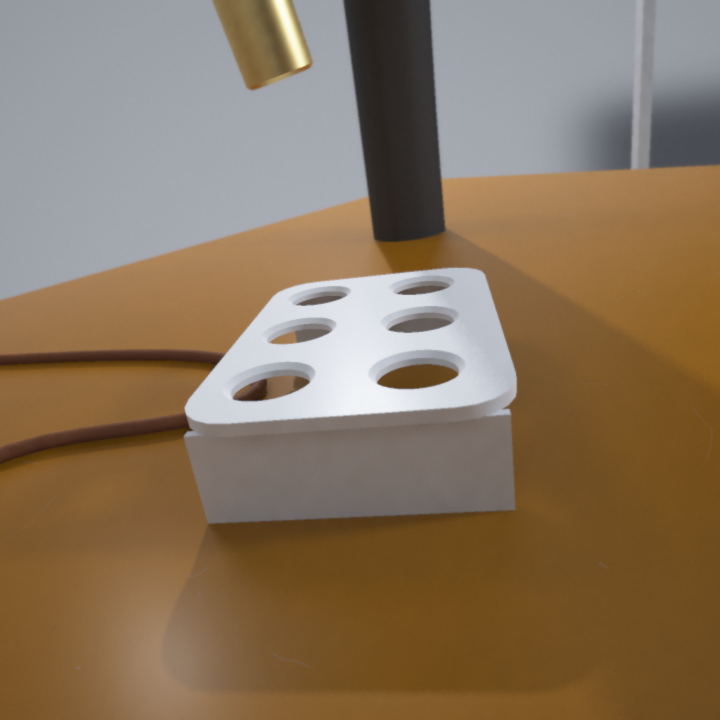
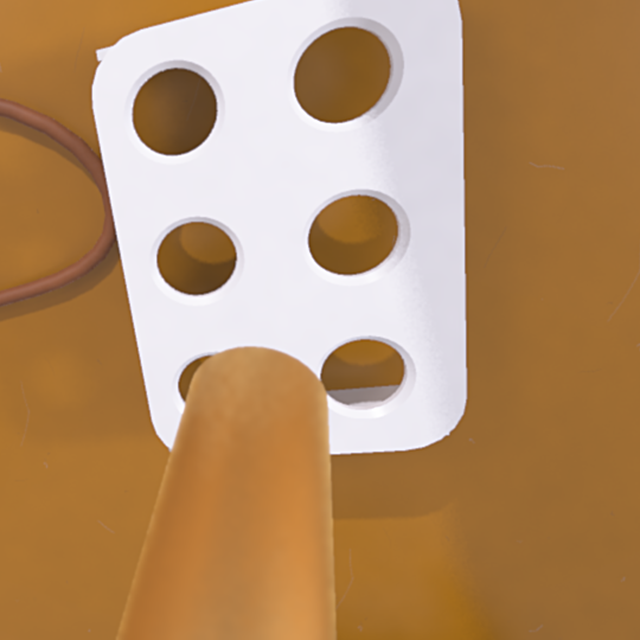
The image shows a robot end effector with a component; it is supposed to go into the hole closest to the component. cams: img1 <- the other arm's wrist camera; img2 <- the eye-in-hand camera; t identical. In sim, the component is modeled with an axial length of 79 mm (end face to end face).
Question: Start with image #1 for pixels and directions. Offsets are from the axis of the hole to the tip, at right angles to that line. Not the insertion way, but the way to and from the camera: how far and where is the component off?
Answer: 4.3 mm too close to the camera
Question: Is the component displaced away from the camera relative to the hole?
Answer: No
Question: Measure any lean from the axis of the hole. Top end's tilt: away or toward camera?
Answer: toward
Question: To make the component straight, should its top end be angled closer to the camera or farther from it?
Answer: It should be angled farther from the camera.
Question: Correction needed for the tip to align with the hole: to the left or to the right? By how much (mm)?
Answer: Left, 9.4 mm
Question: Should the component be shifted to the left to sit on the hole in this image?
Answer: Yes
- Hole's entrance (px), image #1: (298, 330)
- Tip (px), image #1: (281, 79)
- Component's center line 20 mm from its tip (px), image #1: (256, 12)
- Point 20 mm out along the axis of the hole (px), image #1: (289, 279)
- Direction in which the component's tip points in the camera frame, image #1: [0.33, 0.83, 0.46]
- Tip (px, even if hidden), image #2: (256, 397)
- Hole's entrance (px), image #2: (196, 262)
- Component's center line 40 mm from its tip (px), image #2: (231, 591)
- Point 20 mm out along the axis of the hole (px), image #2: (196, 281)
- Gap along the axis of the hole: 87.1 mm
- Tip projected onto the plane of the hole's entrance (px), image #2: (229, 263)
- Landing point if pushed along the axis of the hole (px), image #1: (323, 329)
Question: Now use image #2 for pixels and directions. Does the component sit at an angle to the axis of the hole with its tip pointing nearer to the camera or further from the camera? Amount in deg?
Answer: Nearer, 8°
